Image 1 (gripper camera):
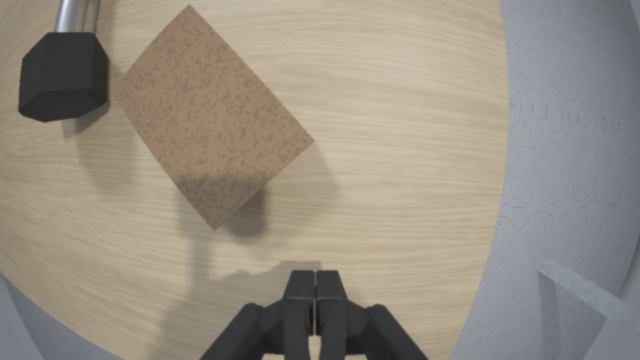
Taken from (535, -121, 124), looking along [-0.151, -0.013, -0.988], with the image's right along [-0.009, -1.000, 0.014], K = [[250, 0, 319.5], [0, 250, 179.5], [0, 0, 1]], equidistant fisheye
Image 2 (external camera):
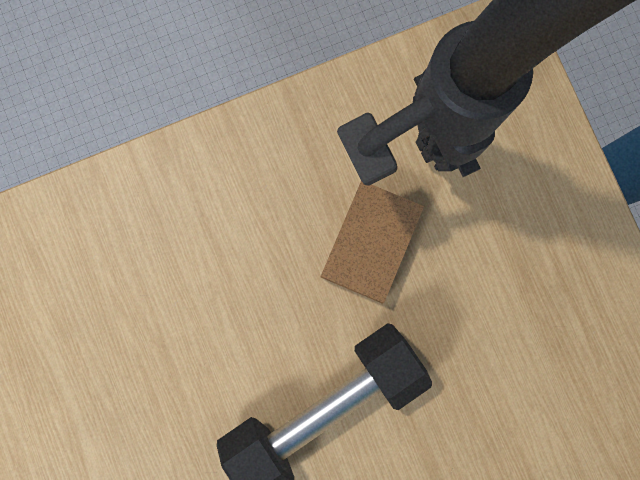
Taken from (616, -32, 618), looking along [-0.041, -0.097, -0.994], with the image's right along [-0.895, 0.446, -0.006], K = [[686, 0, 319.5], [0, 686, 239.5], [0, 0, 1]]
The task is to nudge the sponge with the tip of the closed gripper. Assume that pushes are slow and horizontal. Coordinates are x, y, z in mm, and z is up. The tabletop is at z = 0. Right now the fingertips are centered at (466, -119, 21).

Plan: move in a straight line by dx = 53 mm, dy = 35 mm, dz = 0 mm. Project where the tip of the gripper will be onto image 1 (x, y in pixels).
(233, 180)

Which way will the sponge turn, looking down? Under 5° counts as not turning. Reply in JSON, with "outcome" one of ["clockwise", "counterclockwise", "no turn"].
{"outcome": "no turn"}

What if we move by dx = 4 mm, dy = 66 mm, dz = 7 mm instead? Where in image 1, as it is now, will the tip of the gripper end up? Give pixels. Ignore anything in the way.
(181, 280)

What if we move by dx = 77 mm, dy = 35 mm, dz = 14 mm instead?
(218, 121)
